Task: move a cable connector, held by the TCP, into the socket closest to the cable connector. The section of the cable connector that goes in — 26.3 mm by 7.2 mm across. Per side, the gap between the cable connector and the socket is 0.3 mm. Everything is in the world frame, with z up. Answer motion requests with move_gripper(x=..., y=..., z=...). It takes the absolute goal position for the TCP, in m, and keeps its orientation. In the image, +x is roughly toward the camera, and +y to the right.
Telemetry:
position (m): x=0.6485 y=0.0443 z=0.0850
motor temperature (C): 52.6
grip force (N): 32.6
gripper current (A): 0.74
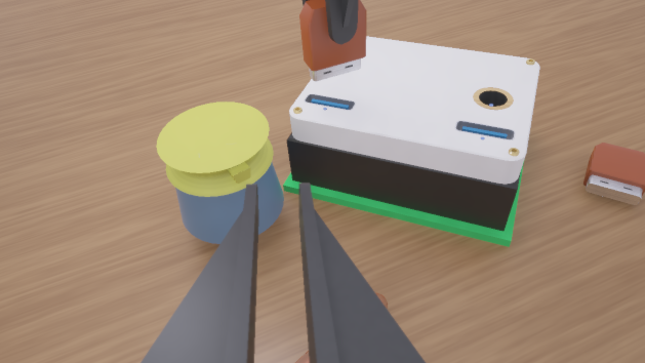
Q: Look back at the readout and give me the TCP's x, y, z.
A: x=0.6485 y=0.0443 z=0.0850

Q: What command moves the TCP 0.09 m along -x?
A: move_gripper(x=0.5585, y=0.0443, z=0.0850)

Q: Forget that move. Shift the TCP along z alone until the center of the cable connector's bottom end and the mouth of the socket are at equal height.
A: move_gripper(x=0.6485, y=0.0443, z=0.0659)
